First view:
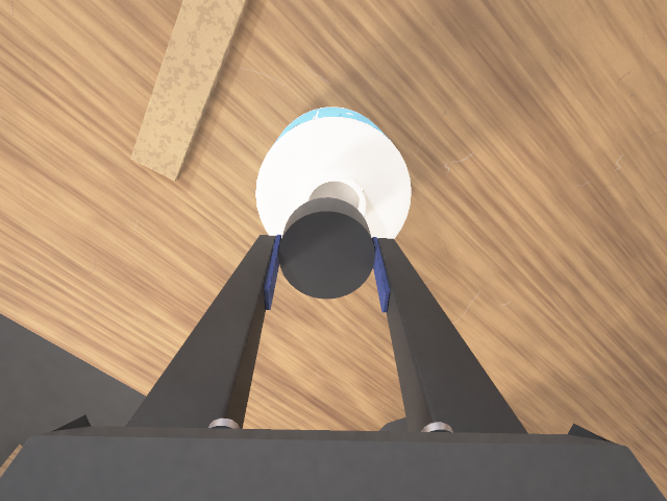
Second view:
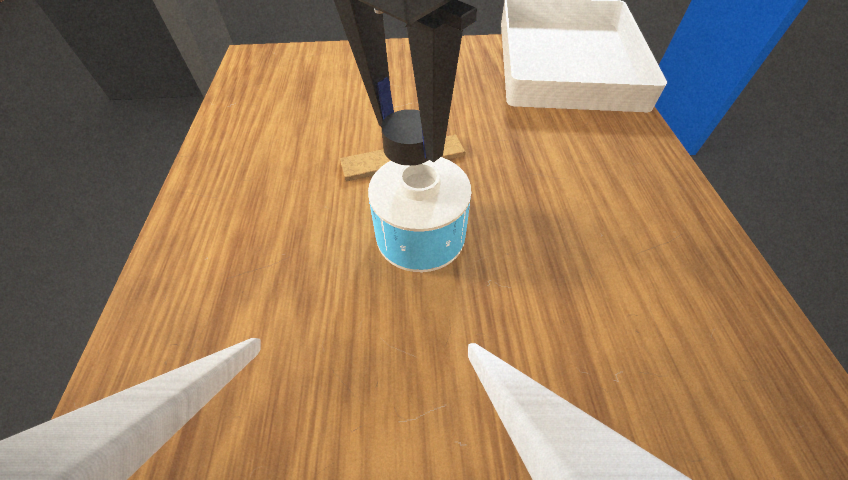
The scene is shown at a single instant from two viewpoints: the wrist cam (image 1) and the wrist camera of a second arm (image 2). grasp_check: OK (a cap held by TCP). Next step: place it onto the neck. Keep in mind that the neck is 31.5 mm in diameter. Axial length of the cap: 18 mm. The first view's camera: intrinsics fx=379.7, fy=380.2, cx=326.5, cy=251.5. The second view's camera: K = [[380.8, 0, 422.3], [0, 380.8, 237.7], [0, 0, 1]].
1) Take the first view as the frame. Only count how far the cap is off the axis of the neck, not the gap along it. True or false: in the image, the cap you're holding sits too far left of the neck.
True
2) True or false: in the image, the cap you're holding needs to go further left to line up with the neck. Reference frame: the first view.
False
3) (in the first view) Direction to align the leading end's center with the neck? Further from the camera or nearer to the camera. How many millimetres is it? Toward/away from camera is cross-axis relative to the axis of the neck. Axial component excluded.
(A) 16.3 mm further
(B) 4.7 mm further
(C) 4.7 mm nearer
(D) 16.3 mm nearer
C
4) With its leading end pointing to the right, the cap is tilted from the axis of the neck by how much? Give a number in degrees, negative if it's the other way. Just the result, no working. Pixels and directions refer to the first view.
0
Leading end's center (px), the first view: (326, 239)
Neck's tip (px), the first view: (334, 207)
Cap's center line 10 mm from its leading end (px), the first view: (326, 248)
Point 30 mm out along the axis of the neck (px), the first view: (335, 231)
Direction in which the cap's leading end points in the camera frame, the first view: [0.00, -0.41, 0.91]
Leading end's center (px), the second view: (410, 148)
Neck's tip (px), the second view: (419, 175)
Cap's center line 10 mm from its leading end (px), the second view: (409, 136)
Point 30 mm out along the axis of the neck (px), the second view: (418, 143)
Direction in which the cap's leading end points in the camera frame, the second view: [0.00, 0.61, 0.79]
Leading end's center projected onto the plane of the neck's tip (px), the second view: (411, 176)
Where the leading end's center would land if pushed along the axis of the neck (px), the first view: (326, 217)
